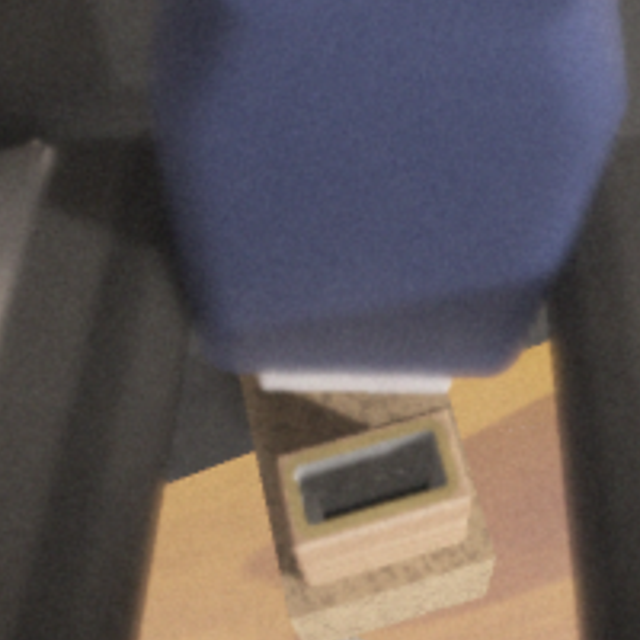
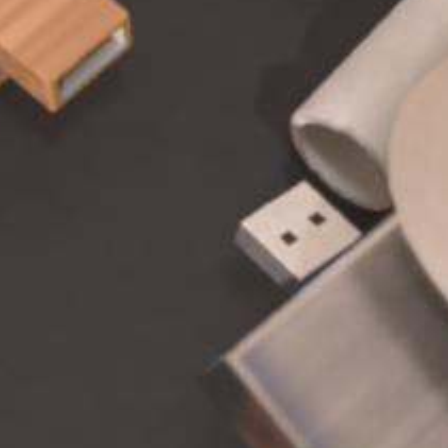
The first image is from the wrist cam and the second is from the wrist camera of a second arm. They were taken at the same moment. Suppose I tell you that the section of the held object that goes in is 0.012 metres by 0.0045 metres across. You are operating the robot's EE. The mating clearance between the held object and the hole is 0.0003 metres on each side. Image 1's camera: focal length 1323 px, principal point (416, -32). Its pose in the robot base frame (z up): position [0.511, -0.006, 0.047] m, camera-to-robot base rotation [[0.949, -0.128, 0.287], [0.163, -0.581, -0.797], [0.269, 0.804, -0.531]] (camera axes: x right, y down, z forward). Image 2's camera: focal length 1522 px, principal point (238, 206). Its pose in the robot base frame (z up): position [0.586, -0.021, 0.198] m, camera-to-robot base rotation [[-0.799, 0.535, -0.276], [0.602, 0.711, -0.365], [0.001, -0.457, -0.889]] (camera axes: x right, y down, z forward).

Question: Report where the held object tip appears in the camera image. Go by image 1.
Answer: (355, 357)
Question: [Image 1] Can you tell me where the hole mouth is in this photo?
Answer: (371, 476)
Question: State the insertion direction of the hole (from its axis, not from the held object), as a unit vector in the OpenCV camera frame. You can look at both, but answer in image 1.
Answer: [0.00, 0.55, 0.83]
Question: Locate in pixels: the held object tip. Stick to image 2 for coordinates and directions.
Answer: (269, 210)
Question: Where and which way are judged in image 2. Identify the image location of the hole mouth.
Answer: (91, 63)
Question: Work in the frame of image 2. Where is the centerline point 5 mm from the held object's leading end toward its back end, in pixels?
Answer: (295, 235)
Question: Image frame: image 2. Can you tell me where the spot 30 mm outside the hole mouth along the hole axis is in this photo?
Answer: (250, 195)
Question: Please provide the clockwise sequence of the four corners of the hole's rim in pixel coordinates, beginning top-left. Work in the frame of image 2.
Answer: (56, 81), (122, 25), (125, 45), (60, 100)
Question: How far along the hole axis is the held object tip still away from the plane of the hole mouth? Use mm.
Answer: 33.2 mm
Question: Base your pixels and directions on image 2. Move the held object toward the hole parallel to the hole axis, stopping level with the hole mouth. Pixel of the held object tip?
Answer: (92, 63)
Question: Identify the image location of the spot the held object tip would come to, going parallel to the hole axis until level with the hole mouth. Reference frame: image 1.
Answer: (370, 475)
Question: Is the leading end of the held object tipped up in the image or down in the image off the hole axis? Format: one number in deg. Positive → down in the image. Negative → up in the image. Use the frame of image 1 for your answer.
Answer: 1
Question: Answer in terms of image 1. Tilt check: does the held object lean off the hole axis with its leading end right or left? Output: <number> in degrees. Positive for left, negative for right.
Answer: 4
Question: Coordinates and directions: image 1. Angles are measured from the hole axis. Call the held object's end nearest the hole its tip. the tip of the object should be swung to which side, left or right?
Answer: right
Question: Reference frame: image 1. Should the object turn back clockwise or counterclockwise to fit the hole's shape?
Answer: counterclockwise
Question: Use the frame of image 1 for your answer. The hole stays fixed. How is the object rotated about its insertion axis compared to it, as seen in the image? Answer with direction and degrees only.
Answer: clockwise 16 degrees
